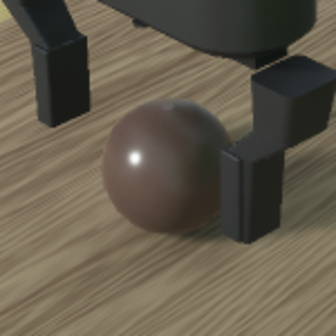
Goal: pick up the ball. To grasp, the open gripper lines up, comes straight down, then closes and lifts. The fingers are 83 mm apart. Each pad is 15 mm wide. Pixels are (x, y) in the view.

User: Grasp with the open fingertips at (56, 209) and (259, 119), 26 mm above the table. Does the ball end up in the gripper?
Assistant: Yes
